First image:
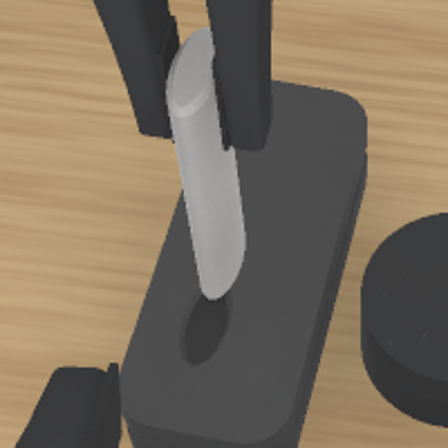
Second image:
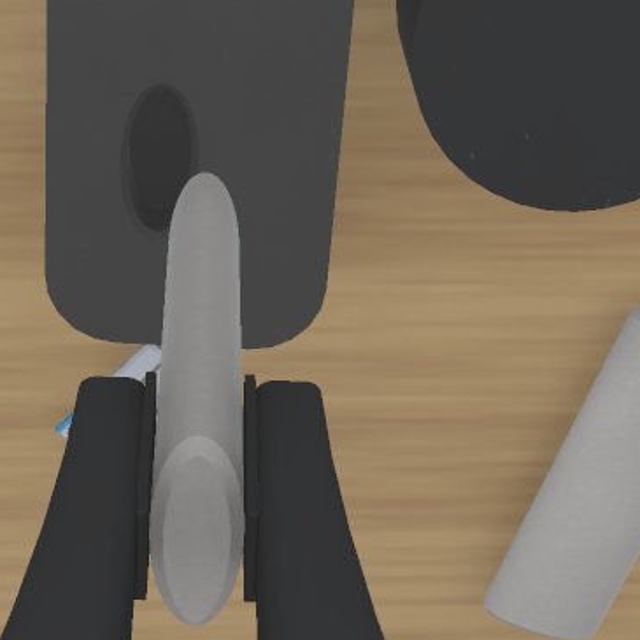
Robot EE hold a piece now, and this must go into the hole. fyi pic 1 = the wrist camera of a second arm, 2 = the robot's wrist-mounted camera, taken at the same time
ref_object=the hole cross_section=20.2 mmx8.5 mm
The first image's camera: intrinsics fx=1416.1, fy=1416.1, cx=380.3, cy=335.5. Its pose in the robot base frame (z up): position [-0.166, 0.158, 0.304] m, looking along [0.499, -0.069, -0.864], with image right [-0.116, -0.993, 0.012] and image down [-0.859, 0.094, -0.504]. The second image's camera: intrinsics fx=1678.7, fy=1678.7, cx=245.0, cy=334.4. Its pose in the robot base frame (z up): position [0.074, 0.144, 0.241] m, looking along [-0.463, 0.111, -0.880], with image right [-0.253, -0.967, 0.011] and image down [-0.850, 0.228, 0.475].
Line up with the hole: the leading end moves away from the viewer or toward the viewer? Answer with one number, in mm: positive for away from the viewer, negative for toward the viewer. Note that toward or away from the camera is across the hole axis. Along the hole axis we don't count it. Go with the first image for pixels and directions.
1.9
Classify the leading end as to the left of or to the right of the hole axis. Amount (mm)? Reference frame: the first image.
right, 5.7 mm
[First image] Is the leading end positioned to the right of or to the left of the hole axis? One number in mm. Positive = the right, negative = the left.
5.7
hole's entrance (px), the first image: (205, 322)
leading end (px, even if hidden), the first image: (223, 261)
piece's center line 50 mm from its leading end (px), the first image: (198, 101)
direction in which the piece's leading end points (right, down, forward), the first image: [-0.01, 0.50, 0.86]
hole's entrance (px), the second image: (159, 163)
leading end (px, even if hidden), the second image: (203, 247)
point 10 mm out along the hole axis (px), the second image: (156, 194)
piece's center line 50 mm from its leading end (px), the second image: (198, 484)
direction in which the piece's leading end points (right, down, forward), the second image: [-0.01, -0.48, 0.88]
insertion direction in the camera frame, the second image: [-0.01, -0.48, 0.88]
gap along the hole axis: 25.6 mm
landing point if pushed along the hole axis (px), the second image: (205, 162)
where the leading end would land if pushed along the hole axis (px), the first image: (233, 325)
